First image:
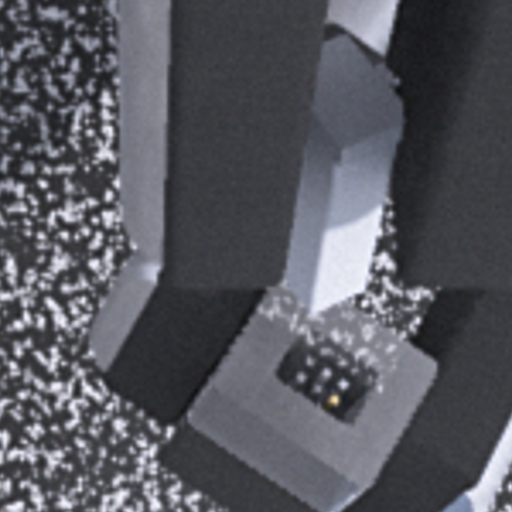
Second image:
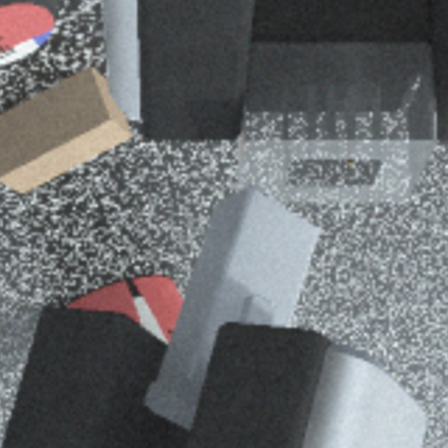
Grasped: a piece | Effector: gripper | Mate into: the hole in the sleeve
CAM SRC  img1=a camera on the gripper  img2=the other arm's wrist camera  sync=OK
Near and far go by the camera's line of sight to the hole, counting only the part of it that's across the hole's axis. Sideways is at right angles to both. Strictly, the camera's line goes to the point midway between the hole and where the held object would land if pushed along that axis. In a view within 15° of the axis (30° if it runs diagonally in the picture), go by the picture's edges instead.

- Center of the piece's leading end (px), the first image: (313, 270)
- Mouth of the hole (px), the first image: (327, 375)
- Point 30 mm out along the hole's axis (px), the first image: (456, 235)
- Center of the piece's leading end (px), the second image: (268, 214)
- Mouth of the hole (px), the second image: (332, 173)
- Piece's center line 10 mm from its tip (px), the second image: (239, 304)
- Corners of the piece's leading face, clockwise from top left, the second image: (214, 200), (251, 183), (322, 228), (283, 242)
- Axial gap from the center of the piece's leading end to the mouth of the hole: 6.3 mm
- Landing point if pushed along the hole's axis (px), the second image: (267, 153)
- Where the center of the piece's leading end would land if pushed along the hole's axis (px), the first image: (292, 298)
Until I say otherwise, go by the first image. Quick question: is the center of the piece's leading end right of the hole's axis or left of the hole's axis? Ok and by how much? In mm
7.6 mm left
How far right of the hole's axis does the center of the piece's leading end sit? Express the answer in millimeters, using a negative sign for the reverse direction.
-7.6
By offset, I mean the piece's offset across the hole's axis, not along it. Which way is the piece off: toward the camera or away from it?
Away from the camera, 3.9 mm.
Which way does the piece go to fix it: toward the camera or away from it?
Toward the camera, 3.9 mm.
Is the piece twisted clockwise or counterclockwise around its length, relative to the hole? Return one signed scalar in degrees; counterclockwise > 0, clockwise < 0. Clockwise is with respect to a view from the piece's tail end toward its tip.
-32
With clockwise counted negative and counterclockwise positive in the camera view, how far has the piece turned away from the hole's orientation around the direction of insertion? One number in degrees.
-32°
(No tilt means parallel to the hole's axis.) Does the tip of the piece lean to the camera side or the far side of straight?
It leans to the camera side, by 3°.
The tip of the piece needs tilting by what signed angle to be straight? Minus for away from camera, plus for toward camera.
-3°
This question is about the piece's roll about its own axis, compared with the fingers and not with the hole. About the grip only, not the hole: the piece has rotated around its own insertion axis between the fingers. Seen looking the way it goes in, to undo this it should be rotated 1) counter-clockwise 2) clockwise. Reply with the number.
2
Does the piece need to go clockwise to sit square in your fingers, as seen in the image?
Yes
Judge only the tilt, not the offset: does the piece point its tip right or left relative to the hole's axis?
Right
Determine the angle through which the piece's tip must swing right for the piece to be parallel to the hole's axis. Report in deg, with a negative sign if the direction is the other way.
-18
